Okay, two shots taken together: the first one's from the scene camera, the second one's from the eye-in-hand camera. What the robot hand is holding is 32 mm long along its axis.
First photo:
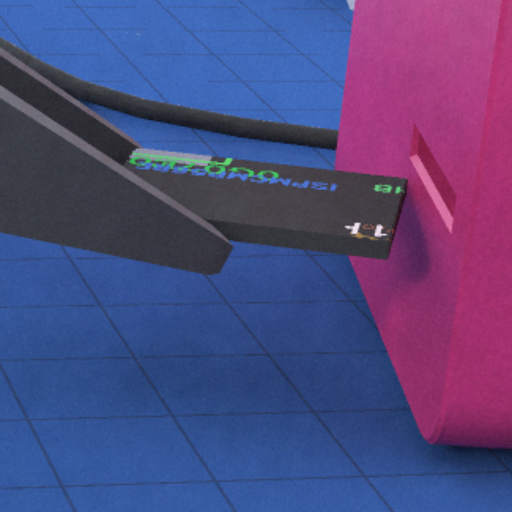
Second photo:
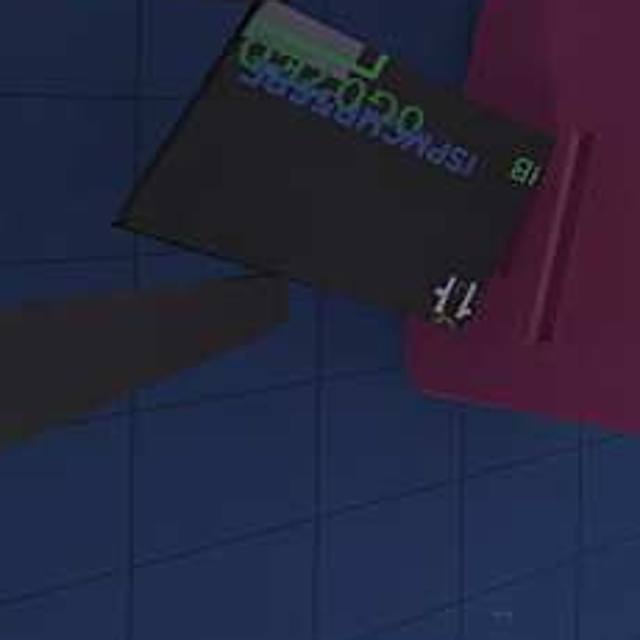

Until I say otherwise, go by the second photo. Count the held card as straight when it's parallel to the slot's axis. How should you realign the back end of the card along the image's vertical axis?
Tilt it down

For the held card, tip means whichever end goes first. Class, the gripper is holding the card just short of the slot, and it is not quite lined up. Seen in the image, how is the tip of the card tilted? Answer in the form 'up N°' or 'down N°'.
down 14.0°

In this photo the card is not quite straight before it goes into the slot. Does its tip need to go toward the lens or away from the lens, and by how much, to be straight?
Away from the lens, 1.6°

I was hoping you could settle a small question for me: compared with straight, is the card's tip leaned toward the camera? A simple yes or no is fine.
Yes

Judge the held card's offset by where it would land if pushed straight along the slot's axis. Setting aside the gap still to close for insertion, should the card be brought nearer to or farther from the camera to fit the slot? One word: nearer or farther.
nearer

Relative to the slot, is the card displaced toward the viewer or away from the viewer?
Away from the viewer

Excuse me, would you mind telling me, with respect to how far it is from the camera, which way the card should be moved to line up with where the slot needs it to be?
Nearer the camera
